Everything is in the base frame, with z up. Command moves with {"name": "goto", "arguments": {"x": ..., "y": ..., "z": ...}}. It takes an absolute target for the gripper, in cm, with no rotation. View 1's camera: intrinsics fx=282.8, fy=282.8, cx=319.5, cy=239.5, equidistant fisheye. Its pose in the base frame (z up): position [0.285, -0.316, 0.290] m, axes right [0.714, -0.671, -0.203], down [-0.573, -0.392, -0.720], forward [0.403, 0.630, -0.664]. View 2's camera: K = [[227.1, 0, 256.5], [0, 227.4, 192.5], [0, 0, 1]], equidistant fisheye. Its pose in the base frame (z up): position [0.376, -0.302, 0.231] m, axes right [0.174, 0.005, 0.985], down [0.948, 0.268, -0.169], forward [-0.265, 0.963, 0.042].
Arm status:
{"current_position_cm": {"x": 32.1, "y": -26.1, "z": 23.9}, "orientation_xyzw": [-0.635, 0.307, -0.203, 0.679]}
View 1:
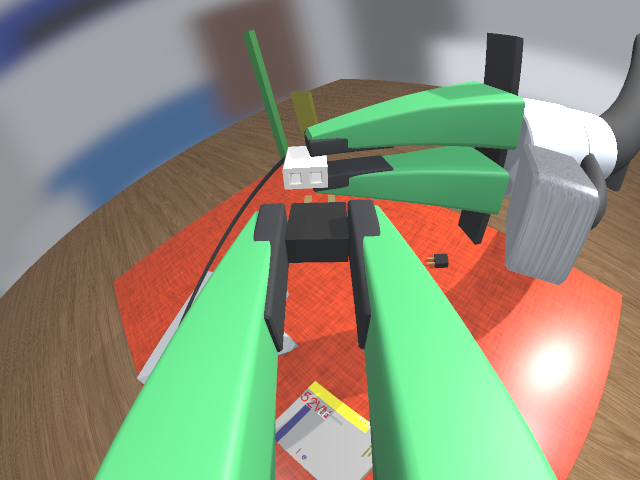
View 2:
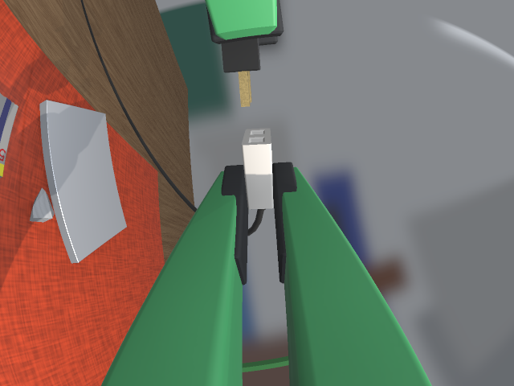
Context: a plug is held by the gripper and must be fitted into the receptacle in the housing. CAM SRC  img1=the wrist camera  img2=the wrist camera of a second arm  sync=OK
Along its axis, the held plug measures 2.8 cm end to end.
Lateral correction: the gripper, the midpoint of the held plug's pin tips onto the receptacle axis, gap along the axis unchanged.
{"name": "goto", "arguments": {"x": 31.7, "y": -25.8, "z": 24.2}}
